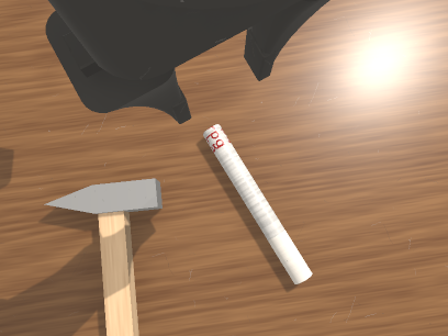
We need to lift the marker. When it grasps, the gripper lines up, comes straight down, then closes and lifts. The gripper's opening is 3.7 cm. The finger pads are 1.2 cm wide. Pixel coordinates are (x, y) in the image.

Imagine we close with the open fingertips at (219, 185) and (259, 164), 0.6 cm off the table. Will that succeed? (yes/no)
yes
